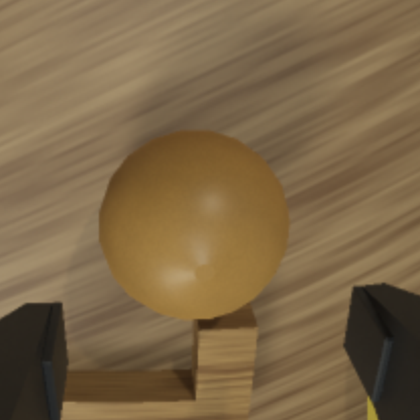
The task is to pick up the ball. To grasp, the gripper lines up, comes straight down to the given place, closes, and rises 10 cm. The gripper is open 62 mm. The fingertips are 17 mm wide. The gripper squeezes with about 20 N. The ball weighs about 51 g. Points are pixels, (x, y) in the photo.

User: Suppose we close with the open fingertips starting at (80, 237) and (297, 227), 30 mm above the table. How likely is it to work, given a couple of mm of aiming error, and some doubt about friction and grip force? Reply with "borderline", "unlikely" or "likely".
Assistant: likely
